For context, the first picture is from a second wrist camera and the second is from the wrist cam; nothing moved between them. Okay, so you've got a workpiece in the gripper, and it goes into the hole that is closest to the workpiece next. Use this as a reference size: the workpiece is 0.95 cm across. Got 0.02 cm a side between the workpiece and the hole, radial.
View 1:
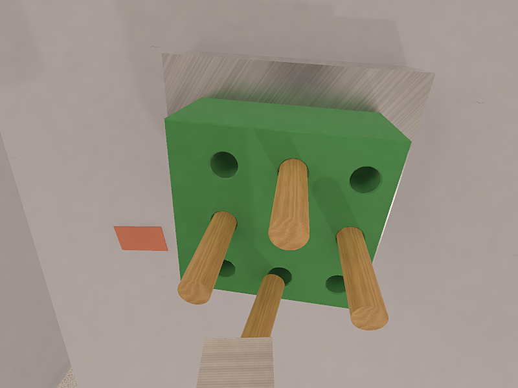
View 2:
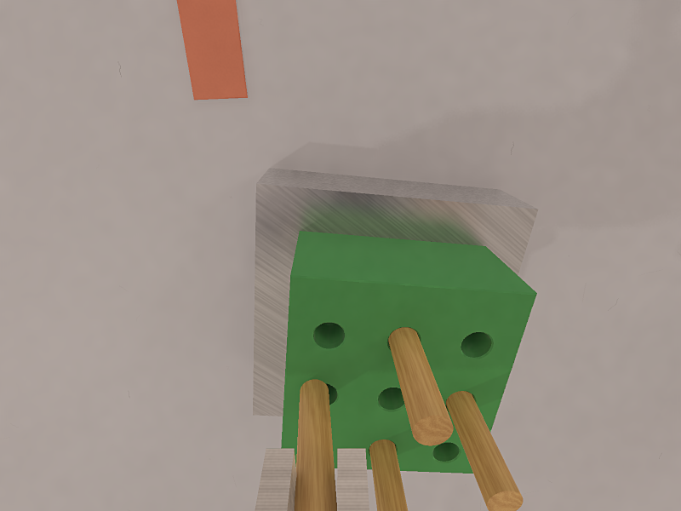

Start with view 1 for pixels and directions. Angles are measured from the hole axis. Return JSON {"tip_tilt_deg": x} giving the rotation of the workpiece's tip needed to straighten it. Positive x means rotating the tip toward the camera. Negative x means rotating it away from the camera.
{"tip_tilt_deg": 2}
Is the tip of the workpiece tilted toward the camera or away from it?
away
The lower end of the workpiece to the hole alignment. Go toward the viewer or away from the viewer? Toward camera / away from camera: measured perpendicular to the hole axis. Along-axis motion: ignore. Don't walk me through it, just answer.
Toward
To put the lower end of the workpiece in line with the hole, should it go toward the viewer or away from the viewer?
Toward
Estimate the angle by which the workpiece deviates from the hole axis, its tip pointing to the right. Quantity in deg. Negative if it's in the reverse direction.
8
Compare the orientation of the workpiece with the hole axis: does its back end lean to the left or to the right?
Left
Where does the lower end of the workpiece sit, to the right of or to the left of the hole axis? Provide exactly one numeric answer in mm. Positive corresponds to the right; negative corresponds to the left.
-2.4
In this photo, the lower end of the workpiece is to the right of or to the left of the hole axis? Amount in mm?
Left, 2.4 mm
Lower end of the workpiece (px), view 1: (273, 283)
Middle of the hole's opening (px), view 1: (279, 277)
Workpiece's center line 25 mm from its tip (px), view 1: (256, 333)
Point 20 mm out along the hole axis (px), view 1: (276, 317)
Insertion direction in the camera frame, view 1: [0.13, -0.47, 0.87]
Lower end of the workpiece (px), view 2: (314, 392)
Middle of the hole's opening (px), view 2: (322, 396)
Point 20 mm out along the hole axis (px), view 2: (322, 446)
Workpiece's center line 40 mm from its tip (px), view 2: (315, 495)
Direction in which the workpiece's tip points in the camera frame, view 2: [-0.07, -0.24, 0.97]
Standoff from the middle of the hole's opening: 0.9 mm
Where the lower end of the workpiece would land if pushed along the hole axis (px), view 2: (314, 390)
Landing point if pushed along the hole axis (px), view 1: (273, 281)
